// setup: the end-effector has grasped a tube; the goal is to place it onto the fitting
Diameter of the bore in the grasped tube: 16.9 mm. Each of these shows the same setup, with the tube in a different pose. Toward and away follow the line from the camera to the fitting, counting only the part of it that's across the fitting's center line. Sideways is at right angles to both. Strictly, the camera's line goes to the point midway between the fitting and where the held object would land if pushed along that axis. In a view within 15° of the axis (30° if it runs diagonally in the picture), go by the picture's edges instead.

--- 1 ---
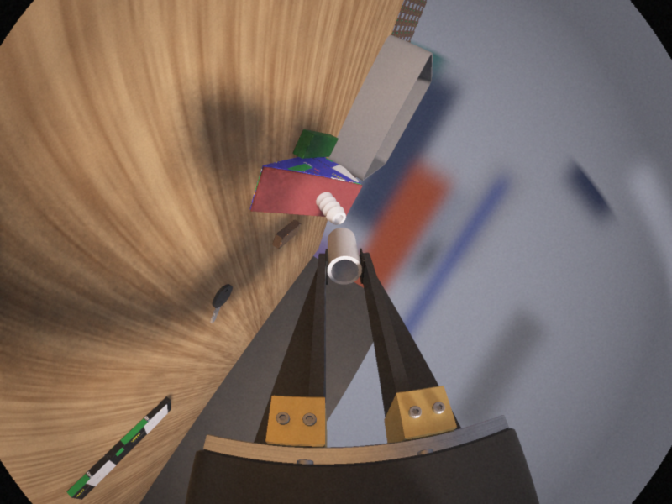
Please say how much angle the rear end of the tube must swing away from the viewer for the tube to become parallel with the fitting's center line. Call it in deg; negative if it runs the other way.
29
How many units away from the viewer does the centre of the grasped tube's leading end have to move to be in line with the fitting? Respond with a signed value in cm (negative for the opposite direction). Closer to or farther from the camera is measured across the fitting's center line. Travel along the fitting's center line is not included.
0.57

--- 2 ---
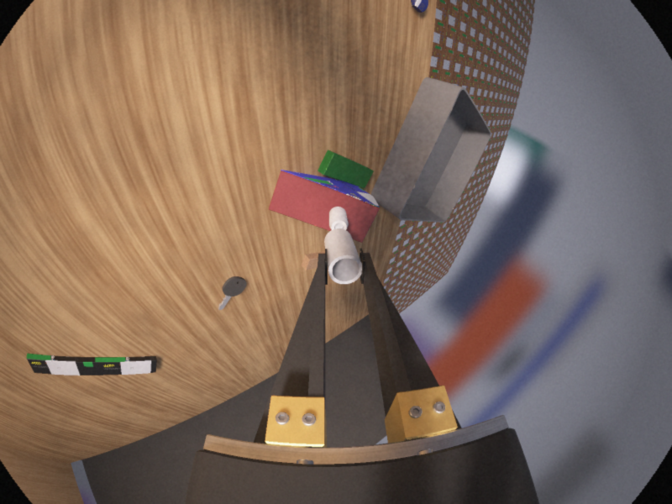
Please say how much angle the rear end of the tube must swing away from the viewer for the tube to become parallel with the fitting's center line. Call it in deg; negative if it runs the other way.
2
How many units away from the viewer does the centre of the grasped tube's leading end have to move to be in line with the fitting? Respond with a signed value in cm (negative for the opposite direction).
0.00

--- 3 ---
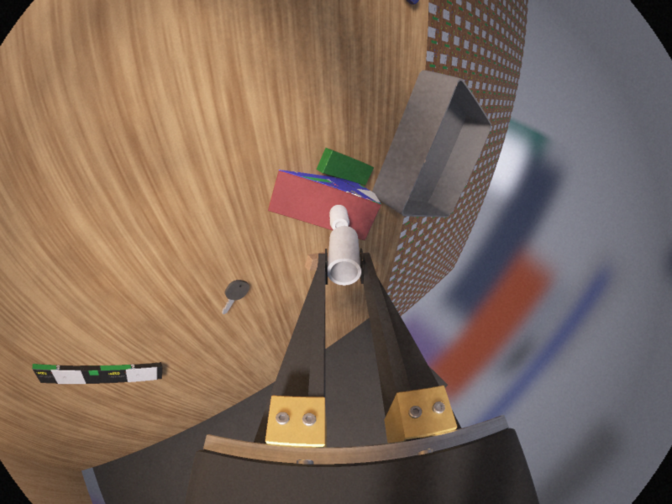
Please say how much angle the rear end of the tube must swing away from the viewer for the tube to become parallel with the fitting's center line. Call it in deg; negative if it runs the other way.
-4
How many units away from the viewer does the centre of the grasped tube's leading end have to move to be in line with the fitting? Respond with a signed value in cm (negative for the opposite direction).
-0.09

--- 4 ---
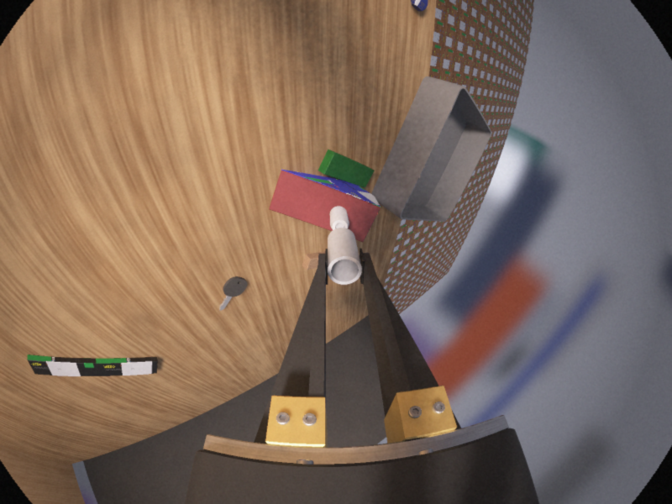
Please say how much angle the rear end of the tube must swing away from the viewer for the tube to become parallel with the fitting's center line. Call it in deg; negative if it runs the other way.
0
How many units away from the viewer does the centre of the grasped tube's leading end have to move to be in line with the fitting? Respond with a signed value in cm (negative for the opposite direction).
0.00

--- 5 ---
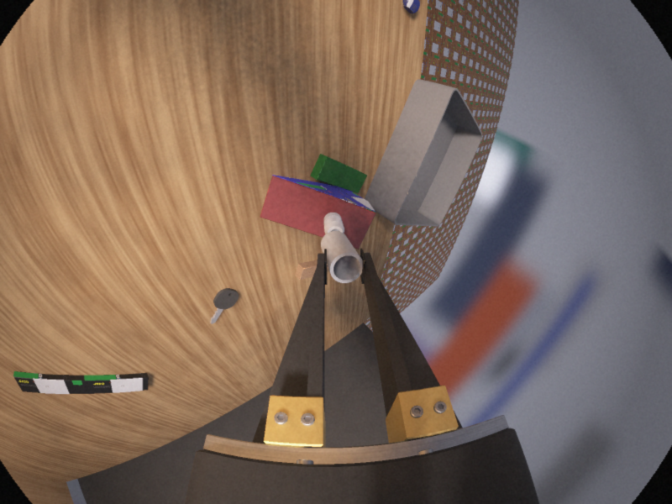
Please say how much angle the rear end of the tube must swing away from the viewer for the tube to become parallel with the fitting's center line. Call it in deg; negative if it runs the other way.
3
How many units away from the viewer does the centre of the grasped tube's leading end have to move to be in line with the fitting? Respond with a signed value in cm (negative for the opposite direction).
-0.21

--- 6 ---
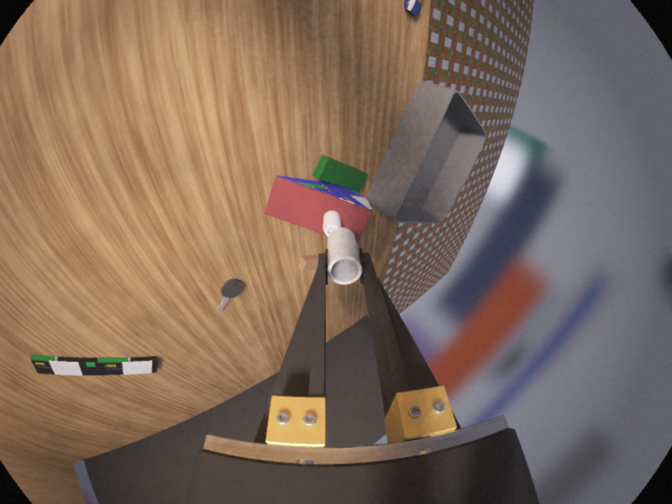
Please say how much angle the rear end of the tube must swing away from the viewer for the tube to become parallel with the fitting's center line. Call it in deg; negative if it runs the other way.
0
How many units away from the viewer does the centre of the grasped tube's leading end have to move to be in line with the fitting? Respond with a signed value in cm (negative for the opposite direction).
0.57

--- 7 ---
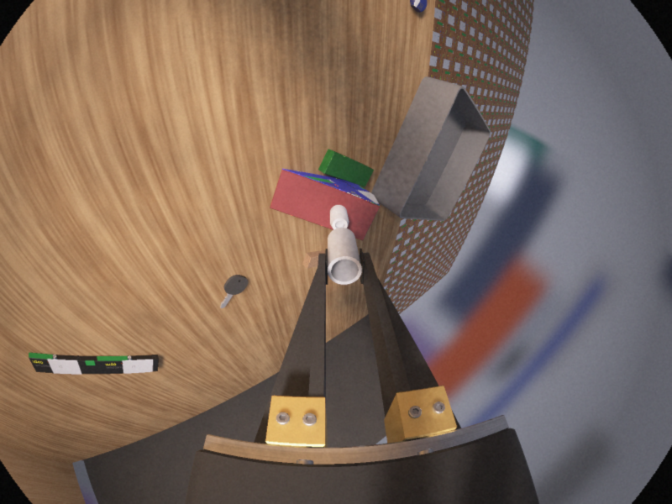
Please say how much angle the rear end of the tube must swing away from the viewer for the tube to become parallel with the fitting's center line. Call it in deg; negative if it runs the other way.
0
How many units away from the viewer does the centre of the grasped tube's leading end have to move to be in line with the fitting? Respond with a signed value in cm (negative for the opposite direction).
-0.01

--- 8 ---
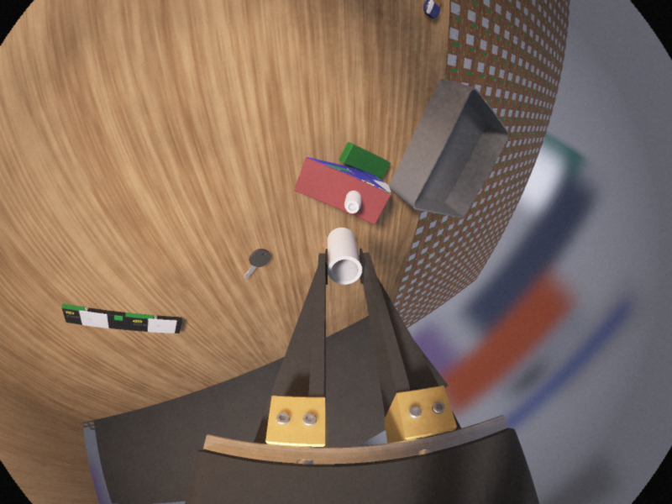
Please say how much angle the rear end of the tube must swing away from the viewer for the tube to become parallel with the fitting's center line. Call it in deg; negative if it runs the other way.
2
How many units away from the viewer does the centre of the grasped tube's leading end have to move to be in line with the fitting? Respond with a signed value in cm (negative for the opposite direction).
-0.44
